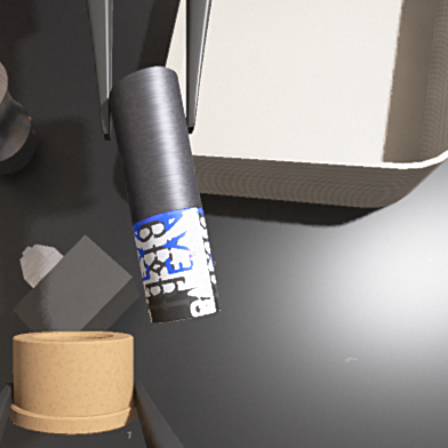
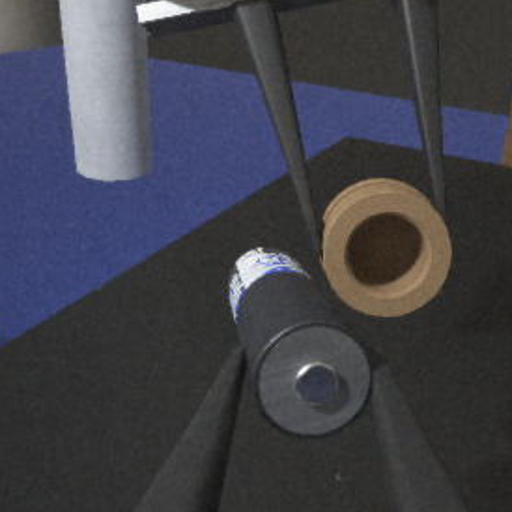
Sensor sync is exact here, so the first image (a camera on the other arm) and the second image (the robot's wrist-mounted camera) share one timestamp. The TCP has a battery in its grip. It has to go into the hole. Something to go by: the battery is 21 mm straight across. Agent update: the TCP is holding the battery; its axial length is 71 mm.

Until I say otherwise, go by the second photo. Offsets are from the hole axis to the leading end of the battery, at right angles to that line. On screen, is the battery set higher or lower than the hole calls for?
lower

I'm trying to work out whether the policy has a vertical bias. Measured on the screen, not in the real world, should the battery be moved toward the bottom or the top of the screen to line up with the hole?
Top
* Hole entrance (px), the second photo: [388, 255]
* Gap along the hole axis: 0.0055 m
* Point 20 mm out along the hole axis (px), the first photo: [72, 269]
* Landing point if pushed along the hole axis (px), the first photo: [185, 334]

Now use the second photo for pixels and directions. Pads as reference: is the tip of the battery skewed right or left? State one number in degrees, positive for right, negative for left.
-10.8
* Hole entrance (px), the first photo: [73, 335]
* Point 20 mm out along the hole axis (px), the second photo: [397, 271]
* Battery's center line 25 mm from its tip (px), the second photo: [279, 309]

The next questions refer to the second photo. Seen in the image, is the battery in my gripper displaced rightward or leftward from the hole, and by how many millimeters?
Leftward, 33.7 mm

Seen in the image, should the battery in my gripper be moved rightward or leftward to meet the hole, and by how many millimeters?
Rightward, 33.7 mm
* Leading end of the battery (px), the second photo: [266, 285]
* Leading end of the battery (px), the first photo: [185, 317]
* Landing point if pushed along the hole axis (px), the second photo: [268, 280]
